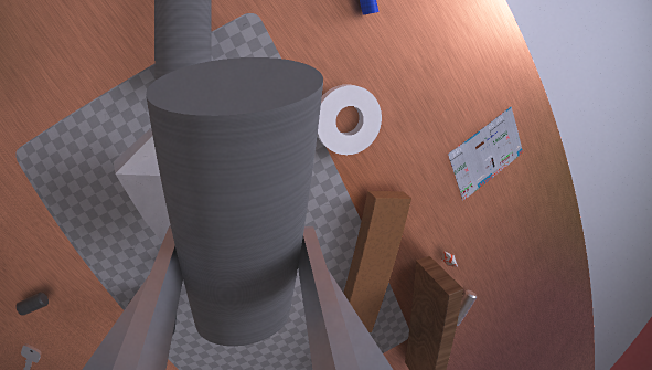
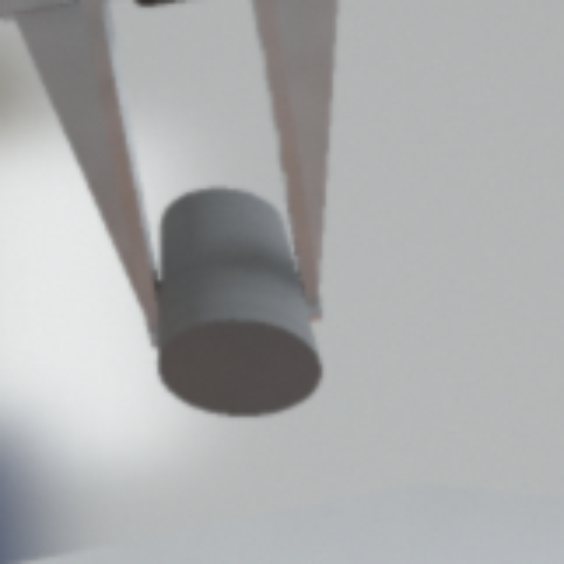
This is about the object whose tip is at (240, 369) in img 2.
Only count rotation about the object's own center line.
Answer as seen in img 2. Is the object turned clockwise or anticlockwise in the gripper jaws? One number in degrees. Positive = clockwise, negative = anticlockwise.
15.3

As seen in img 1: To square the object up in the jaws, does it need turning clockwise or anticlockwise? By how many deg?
clockwise, 15.3 deg

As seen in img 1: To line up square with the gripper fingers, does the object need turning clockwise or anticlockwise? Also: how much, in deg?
clockwise, 15.3 deg

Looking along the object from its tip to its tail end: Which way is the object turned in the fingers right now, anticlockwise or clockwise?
clockwise

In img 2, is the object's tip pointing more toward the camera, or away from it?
toward
